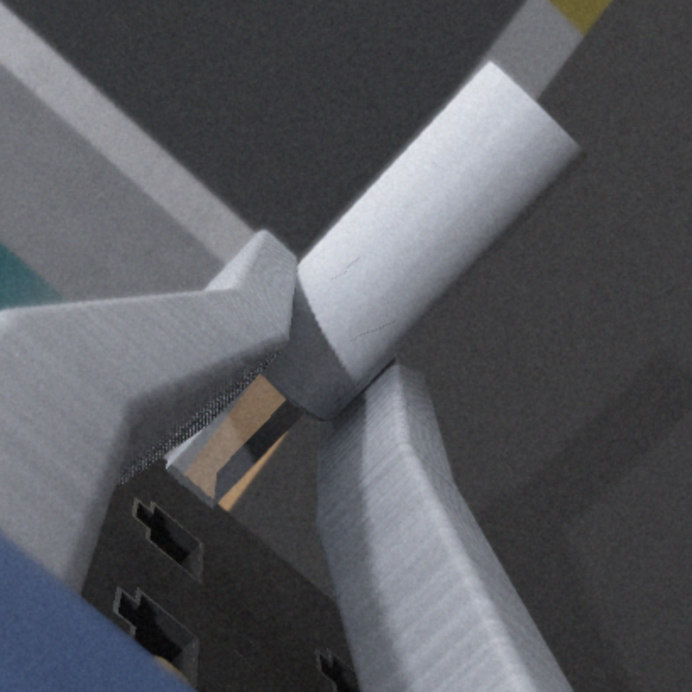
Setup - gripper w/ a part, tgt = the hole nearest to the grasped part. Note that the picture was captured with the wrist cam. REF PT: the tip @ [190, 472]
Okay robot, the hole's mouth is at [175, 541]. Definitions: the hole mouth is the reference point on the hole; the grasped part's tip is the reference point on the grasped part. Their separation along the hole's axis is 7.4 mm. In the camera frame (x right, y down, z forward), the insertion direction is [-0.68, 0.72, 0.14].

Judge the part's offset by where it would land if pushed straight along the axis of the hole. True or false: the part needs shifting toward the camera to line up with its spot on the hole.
False

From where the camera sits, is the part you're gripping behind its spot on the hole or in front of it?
In front

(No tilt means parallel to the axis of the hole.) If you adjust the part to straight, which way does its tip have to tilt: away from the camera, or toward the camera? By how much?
Toward the camera, 3 degrees

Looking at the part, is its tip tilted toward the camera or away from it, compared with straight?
away

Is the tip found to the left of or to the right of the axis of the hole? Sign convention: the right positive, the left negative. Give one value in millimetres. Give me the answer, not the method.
-4.0

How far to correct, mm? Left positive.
-4.0 mm
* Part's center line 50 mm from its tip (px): [512, 136]
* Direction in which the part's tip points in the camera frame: [-0.68, 0.70, 0.19]
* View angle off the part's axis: 73°
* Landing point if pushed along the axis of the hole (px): [145, 520]
